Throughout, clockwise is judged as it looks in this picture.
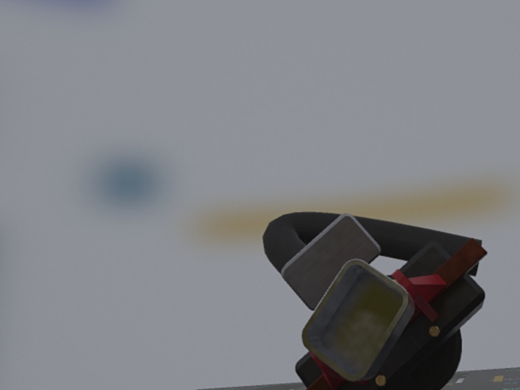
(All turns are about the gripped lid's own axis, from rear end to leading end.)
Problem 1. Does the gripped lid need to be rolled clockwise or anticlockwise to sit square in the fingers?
Clockwise
